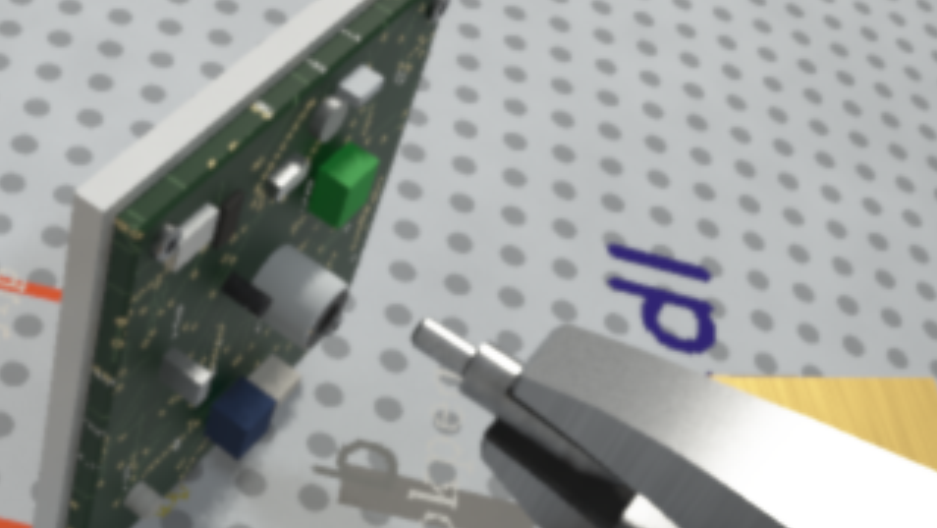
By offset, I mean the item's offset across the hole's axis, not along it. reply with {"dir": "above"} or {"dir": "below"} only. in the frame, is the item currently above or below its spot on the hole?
{"dir": "above"}
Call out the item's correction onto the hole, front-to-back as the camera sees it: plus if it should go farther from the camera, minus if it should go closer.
-5.3 mm
